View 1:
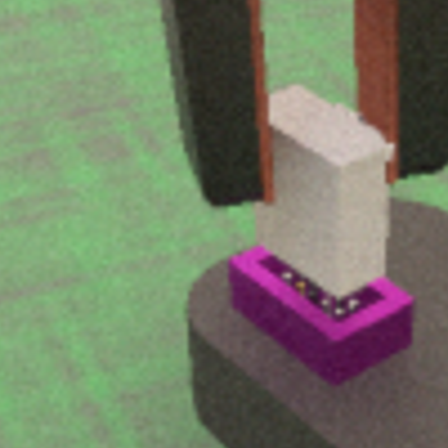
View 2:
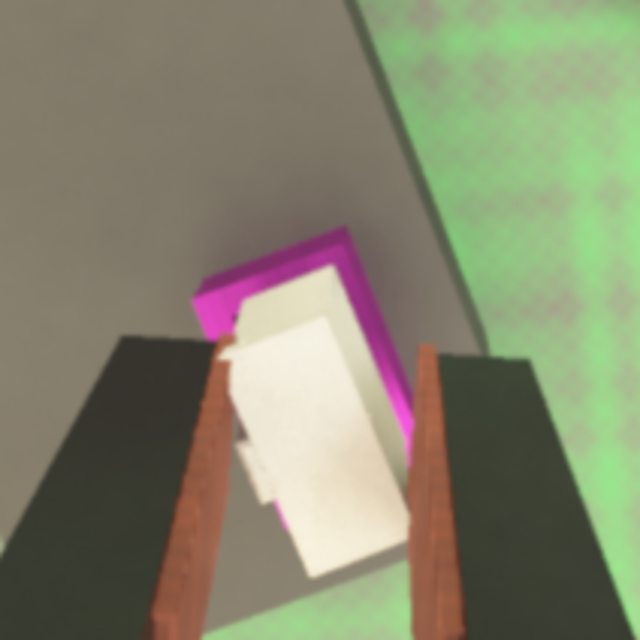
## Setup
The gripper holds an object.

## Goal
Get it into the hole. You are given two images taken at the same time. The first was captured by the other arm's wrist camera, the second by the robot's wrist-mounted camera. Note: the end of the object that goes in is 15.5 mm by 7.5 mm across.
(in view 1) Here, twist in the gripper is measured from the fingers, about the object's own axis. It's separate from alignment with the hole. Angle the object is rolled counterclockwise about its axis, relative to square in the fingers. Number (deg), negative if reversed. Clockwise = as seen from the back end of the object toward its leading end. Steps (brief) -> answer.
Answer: Across its leading end, its midline runs from [296, 271] to [342, 247]
Square in the fingers, that would run from [290, 264] to [349, 254]
So it's rolled about 26° counterclockwise
=> +26
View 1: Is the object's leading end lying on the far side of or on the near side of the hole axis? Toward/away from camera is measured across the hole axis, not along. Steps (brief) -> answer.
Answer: View 1: leading end at [319, 259], hole at [320, 279]
View 2: leading end at [326, 370], hole at [313, 388]
Let g be the gap along the axis, d the offset away from view 1's camera, and s the offset to the right in view 1
s ≈ -0.2 mm
In view 1 it looks 2.4 mm out along the axis: 0.8 g + 0.6 d = 2.4
In view 2 it looks -1.6 mm out along the axis: 0.3 g + 0.95 d - 0.12 s = -1.6
Solving: g = 5.6 mm, d = -3.5 mm
=> Near side
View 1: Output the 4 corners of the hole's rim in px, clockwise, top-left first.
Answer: [255, 261], [304, 238], [387, 297], [337, 323]
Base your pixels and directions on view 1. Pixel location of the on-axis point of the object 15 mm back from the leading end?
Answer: [318, 151]
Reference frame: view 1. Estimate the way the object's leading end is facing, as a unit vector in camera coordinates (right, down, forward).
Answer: [-0.01, 0.70, 0.71]
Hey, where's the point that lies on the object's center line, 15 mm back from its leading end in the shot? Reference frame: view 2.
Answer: [319, 431]
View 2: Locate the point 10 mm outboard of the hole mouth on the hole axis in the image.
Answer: [305, 426]
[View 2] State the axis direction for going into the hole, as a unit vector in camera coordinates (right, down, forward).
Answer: [-0.03, -0.15, 0.99]
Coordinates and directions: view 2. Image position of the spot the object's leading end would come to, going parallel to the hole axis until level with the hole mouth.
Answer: [330, 351]
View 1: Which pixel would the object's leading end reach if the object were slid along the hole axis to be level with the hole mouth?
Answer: [318, 296]
